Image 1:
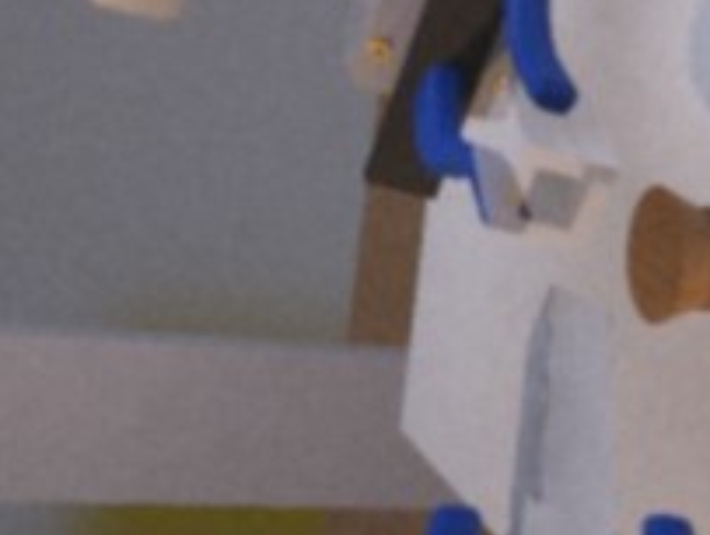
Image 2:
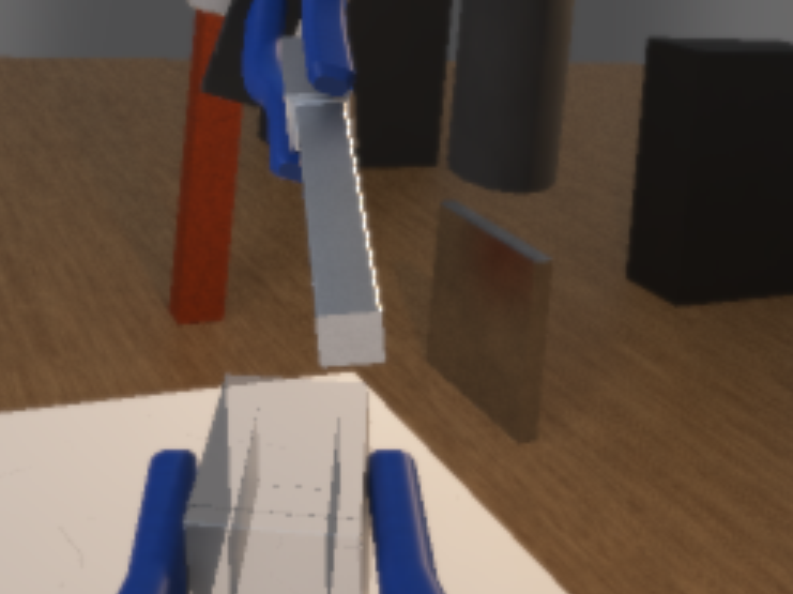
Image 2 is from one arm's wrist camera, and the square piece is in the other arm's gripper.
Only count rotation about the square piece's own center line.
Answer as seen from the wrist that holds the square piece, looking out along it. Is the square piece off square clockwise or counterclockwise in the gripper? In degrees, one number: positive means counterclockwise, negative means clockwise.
-23.6
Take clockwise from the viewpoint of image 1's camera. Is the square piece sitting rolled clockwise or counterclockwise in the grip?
clockwise
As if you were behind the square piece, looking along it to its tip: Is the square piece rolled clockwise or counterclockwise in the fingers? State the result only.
clockwise
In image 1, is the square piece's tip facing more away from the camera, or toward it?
away
